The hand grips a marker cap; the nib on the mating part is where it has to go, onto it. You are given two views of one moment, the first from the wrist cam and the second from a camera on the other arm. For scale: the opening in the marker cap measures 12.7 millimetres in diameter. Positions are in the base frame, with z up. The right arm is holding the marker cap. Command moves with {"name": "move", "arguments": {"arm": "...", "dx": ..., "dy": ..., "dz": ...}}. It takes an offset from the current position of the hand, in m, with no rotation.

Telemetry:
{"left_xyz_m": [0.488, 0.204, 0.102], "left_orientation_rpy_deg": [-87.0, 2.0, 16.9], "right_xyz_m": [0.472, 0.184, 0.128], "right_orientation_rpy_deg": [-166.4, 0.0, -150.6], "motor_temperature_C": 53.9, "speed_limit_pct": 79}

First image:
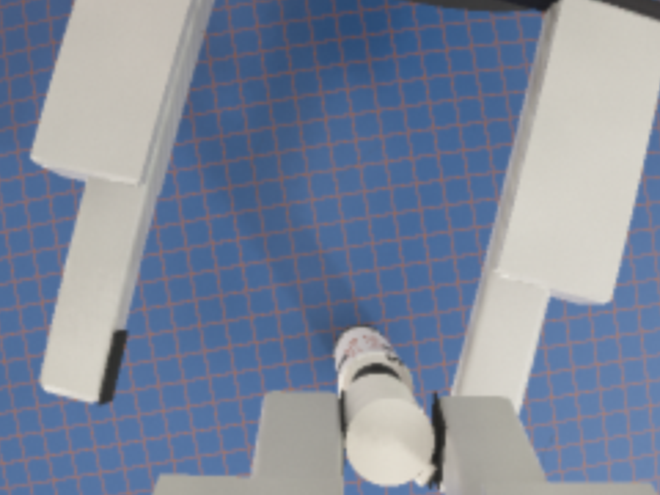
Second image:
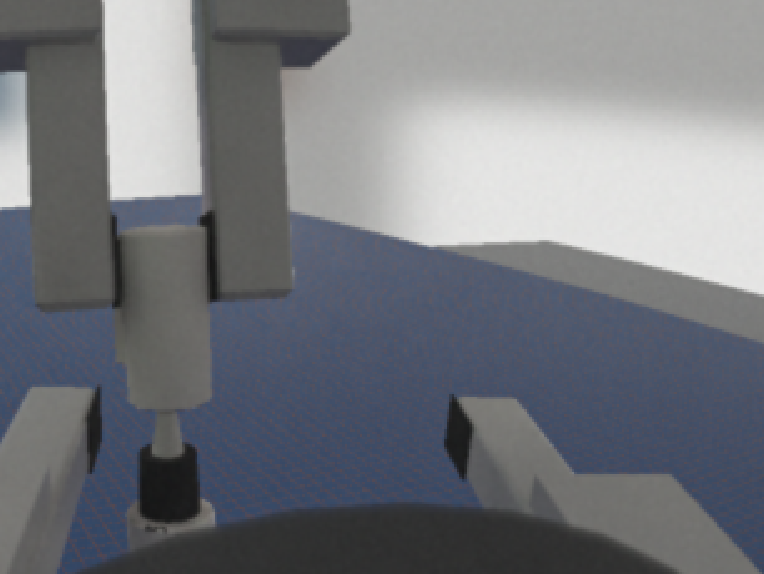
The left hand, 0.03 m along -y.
{"name": "move", "arguments": {"arm": "left", "dx": 0.000, "dy": -0.030, "dz": 0.000}}
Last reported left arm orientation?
[-87.0, 2.0, 16.9]
